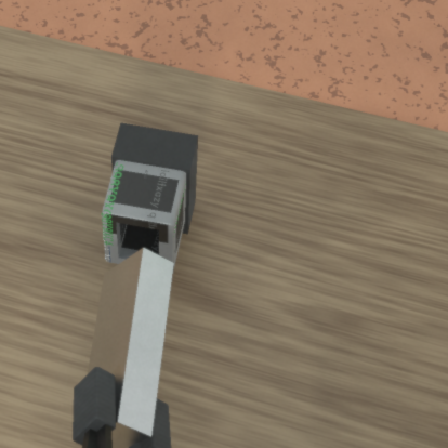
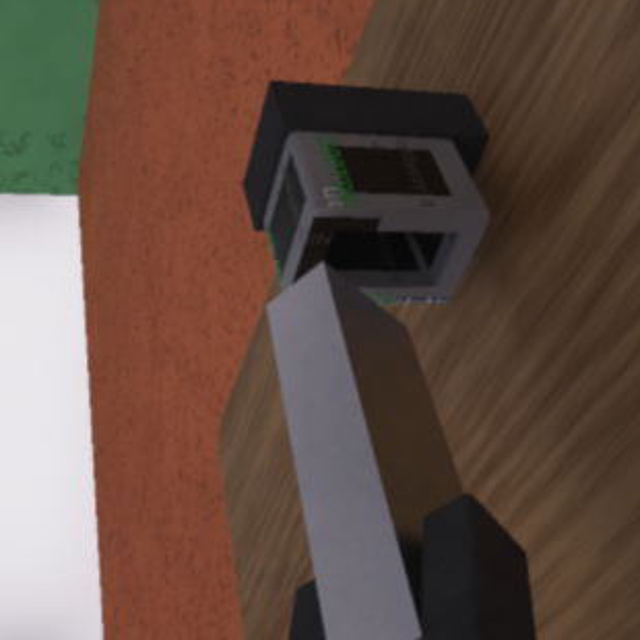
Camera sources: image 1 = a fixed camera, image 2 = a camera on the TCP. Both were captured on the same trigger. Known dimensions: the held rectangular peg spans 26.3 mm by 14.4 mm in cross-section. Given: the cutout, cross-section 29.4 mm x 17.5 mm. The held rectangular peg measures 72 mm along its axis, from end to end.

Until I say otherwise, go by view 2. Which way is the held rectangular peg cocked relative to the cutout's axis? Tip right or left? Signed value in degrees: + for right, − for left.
+2
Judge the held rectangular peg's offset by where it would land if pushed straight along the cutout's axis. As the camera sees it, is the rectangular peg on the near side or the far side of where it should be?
the near side
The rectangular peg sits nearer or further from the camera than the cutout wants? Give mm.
Nearer, 12.8 mm.
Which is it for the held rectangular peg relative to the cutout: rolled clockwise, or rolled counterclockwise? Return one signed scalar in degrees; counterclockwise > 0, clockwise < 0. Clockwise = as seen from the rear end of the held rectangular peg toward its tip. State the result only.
-36
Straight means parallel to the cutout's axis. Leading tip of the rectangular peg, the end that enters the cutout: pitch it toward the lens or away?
Toward the lens
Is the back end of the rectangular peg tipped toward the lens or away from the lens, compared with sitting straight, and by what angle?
Toward the lens, 7°
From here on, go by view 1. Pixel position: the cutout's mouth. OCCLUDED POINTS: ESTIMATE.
[138, 244]
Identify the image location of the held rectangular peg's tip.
[138, 268]
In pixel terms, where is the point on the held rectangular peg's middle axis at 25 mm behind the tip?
[130, 324]
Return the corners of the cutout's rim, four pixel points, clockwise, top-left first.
[116, 222], [159, 230], [159, 265], [118, 257]
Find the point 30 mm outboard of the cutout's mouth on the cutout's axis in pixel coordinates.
[121, 309]
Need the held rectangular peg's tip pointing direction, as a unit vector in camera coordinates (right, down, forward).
[0.13, -0.80, 0.58]
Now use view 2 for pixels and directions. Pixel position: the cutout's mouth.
[387, 260]
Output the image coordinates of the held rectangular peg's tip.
[338, 316]
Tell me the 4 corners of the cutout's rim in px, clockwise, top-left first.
[334, 230], [460, 232], [435, 287], [314, 287]
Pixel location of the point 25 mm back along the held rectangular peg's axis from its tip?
[365, 417]
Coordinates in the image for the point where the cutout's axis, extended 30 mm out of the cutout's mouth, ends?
[429, 370]
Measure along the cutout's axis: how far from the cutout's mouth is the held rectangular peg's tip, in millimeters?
20.2 mm
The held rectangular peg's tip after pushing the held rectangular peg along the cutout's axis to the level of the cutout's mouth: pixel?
[315, 243]
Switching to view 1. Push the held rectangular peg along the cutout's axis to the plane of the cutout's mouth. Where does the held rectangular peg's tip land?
[149, 224]
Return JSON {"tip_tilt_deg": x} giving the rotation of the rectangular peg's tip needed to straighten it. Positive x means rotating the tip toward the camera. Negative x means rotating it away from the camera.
{"tip_tilt_deg": 5}
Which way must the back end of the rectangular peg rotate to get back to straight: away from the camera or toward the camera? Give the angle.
Away from the camera, 5°
